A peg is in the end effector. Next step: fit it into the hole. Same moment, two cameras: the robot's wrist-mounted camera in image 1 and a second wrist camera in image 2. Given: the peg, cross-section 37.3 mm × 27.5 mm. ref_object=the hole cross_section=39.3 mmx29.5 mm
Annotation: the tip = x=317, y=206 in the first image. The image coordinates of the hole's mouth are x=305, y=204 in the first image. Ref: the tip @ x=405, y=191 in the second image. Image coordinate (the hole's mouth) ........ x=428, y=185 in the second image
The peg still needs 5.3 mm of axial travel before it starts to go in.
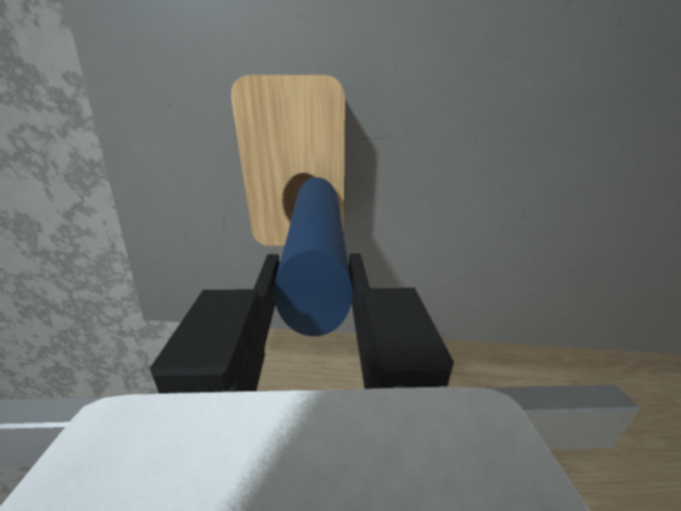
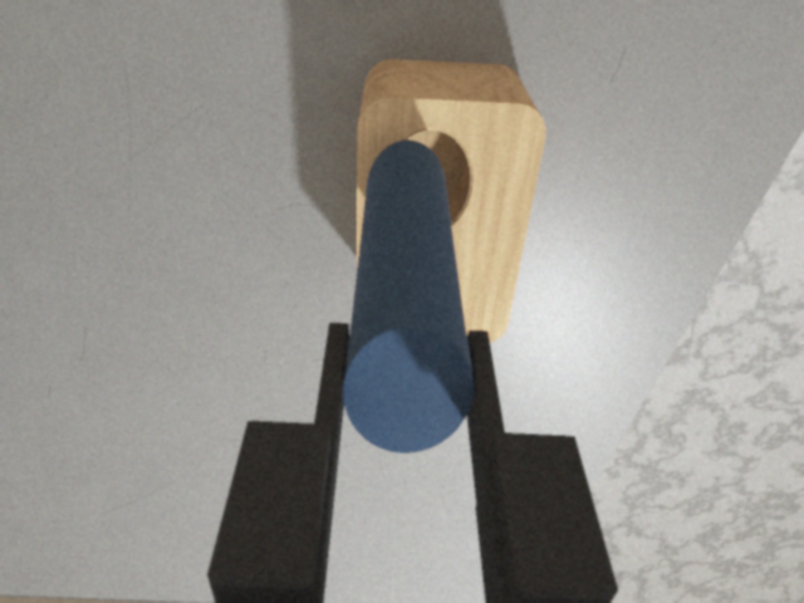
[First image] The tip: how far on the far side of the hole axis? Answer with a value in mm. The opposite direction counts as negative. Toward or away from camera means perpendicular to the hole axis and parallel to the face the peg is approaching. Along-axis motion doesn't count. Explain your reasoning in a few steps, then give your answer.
The first image: tip at x=317, y=206, hole at x=305, y=204
The second image: tip at x=405, y=191, hole at x=428, y=185
Let g be the gap along the axis, d the offset away from the first image's camera, and s the offset to the right in the first image
s ≈ 8.0 mm
In the first image it looks -0.1 mm out along the axis: 0.32 g + 0.95 d - 0.06 s = -0.1
In the second image it looks 1.4 mm out along the axis: 0.43 g - 0.86 d - 0.26 s = 1.4
Solving: g = 5.3 mm, d = -1.4 mm
Answer: -1.4
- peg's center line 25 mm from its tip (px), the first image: x=317, y=220
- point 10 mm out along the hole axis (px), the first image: x=304, y=209
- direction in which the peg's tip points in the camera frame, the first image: [-0.04, -0.48, 0.88]
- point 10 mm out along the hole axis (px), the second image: x=429, y=197
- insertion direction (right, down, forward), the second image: [0.01, -0.59, 0.81]
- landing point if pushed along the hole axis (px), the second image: x=405, y=184
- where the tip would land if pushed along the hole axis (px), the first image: x=317, y=203
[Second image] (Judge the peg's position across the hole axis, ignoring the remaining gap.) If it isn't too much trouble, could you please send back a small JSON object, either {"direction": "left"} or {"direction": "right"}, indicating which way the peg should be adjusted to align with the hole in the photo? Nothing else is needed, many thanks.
{"direction": "right"}
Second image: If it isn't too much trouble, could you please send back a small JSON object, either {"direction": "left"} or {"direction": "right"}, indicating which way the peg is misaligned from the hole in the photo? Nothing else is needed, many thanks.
{"direction": "left"}
